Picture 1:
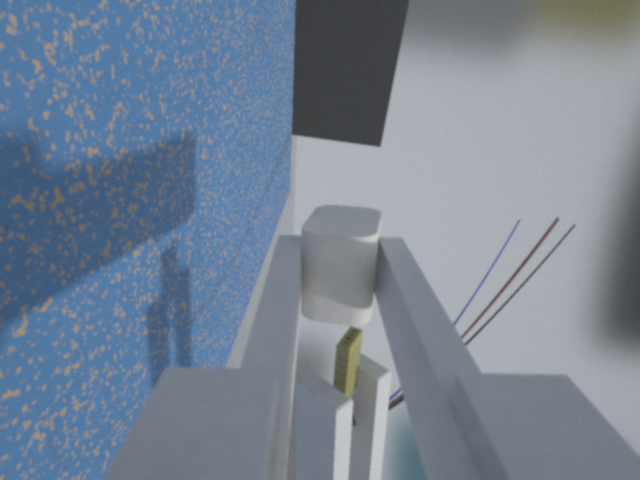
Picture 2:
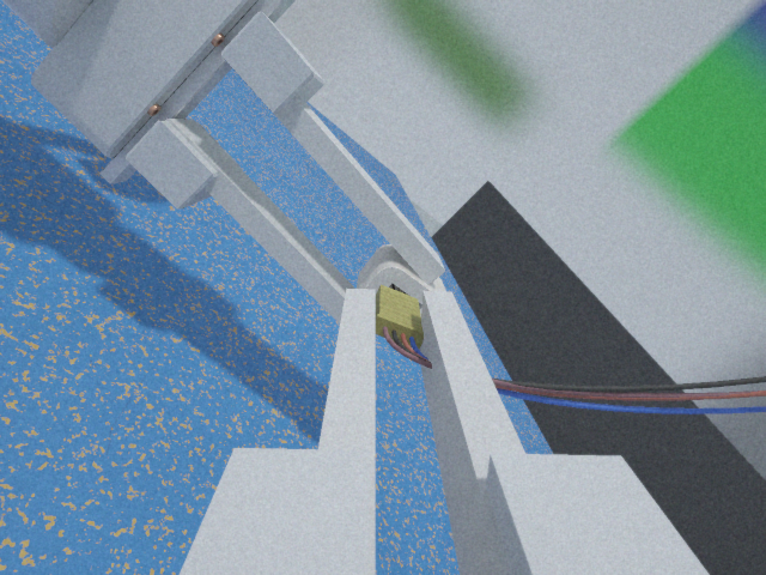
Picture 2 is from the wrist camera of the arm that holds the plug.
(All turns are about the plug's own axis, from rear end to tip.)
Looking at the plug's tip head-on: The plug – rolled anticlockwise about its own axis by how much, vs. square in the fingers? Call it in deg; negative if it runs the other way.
21
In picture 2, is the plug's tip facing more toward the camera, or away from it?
away
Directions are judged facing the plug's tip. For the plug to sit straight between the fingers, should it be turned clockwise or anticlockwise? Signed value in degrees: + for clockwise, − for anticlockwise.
21
